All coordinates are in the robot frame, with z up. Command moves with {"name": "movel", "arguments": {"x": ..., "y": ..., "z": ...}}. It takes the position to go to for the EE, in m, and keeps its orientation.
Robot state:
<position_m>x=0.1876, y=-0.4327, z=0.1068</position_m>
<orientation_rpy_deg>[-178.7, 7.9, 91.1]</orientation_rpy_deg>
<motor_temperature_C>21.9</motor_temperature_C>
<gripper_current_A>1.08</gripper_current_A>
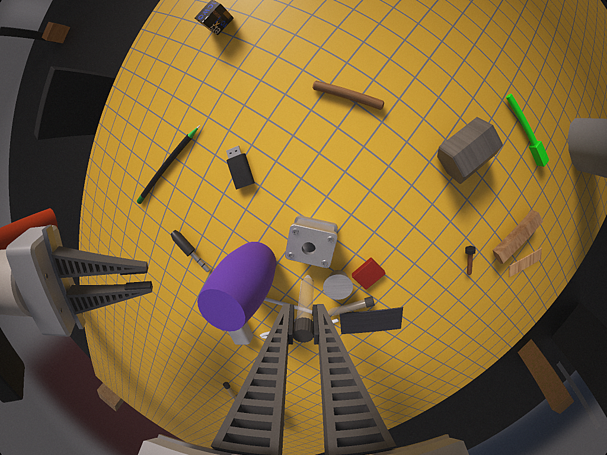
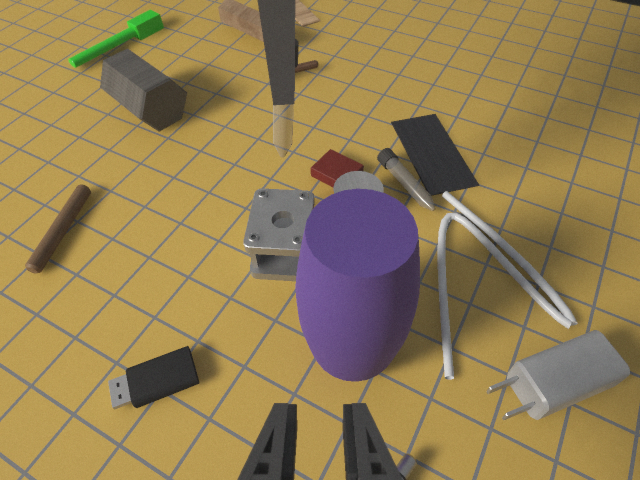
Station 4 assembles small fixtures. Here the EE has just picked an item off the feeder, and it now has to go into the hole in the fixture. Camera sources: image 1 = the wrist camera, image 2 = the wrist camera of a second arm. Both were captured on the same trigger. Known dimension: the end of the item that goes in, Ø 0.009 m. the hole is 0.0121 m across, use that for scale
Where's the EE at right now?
x=0.1876, y=-0.4327, z=0.1068
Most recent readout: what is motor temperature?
21.9 C
